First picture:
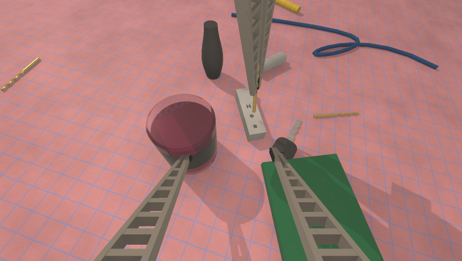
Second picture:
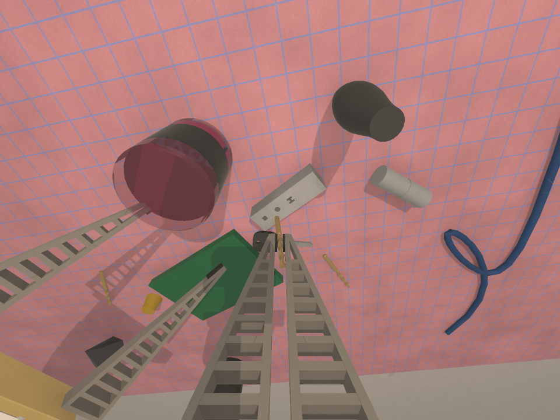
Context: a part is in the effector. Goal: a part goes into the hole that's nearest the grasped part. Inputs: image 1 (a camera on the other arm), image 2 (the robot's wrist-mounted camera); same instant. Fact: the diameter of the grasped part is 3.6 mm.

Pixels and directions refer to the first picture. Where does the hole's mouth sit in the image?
(251, 115)

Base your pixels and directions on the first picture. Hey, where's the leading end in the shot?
(254, 111)

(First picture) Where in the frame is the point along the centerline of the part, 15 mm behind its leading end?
(254, 101)

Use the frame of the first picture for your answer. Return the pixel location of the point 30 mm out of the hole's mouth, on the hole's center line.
(256, 98)

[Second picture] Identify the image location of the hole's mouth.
(277, 209)

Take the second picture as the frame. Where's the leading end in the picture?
(276, 217)

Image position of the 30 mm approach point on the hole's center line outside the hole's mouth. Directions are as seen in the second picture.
(277, 233)

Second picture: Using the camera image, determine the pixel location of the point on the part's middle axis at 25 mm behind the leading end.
(279, 234)

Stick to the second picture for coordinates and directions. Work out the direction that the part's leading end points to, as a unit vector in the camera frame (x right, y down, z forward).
[-0.07, -0.42, 0.90]

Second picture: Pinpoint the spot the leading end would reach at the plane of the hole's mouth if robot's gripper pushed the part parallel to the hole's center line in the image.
(277, 210)

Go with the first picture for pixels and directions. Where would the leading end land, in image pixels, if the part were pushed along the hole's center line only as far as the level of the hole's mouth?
(252, 116)

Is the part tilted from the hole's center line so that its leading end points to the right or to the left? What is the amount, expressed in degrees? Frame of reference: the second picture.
4° left

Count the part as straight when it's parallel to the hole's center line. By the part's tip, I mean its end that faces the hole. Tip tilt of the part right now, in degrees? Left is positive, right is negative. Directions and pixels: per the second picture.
+4°

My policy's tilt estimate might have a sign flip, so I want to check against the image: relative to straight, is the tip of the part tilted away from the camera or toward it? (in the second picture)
The tip is tilted away from the camera.

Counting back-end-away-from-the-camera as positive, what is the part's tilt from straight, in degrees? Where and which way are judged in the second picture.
-8 degrees

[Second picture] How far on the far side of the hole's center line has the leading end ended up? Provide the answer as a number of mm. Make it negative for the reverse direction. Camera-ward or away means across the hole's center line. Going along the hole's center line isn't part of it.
1
